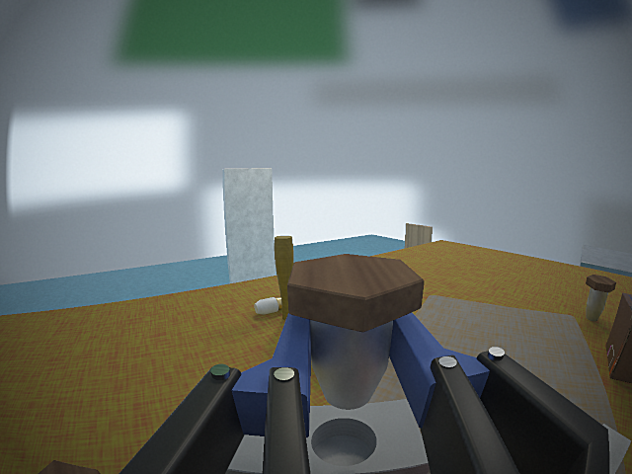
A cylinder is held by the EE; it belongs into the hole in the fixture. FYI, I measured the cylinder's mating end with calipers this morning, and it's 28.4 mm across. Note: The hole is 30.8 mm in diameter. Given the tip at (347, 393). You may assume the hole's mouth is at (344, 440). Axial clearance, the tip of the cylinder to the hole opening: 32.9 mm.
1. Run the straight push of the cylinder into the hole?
Yes. It's lined up and straight, so guide it straight in.
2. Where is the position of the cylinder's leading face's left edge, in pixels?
(324, 392)
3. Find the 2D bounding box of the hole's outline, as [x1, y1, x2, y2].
[311, 418, 376, 466]
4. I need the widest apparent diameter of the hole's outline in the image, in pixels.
66 px
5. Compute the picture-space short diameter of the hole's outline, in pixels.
48 px
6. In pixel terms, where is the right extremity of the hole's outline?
(376, 441)
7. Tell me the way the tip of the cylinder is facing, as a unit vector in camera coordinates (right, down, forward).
[0.02, 0.98, 0.18]
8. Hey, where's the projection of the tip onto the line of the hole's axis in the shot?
(347, 393)
